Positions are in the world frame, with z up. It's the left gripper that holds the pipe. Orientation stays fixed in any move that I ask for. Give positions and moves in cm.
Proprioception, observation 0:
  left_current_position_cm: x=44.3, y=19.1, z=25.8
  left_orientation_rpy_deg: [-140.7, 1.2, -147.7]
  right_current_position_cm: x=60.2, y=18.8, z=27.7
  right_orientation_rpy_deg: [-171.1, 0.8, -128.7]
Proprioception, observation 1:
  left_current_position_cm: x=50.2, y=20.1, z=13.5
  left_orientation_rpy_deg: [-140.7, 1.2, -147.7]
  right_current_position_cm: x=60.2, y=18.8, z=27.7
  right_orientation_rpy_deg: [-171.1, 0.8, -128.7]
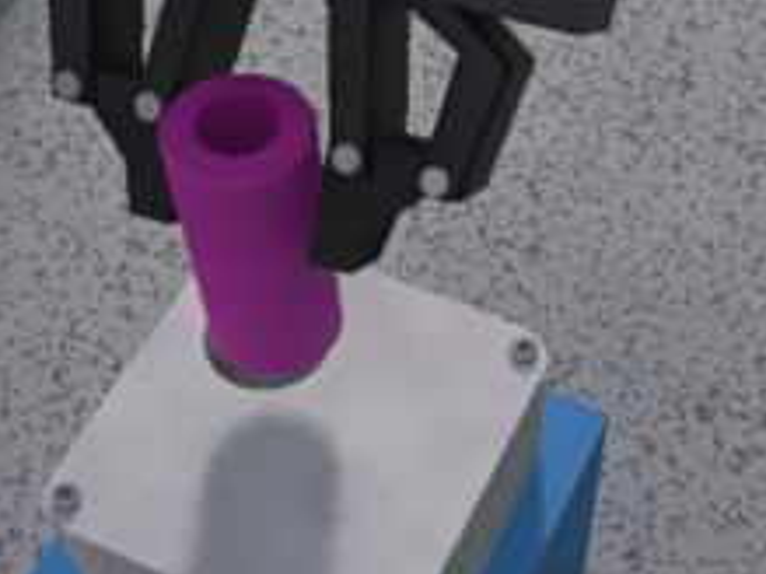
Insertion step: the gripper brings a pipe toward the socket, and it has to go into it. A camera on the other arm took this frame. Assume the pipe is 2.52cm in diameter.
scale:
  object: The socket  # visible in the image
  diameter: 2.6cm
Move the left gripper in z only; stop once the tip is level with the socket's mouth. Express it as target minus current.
x=0.0, y=0.0, z=-1.5
